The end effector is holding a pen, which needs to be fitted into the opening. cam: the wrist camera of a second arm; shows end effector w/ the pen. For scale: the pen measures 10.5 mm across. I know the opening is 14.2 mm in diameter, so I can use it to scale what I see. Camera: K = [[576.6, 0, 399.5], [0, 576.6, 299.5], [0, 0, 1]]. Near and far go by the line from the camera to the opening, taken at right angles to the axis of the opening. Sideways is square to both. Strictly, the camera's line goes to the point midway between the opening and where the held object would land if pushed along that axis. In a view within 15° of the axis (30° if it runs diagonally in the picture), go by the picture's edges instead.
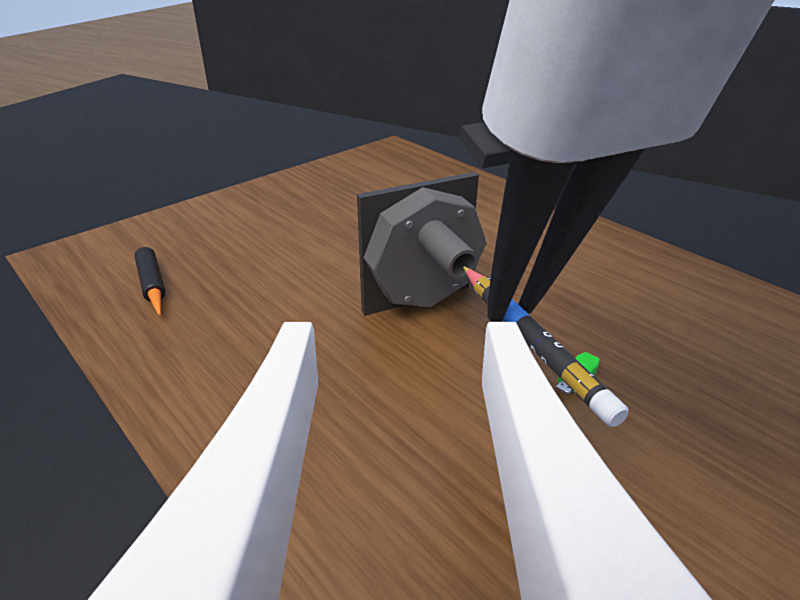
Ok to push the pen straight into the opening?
Yes. It's lined up and straight, so push it straight in.
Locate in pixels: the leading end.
(464, 267)
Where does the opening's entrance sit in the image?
(463, 264)
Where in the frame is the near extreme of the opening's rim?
(456, 258)
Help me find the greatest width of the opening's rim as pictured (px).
26
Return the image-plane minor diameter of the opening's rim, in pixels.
19
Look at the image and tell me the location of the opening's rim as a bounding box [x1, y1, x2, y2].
[452, 253, 475, 276]
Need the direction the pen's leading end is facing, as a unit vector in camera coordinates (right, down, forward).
[-0.42, -0.53, 0.74]
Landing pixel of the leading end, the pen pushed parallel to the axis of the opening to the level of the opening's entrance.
(463, 266)
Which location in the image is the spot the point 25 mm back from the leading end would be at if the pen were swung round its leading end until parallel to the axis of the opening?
(489, 291)
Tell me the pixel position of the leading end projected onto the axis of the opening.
(464, 266)
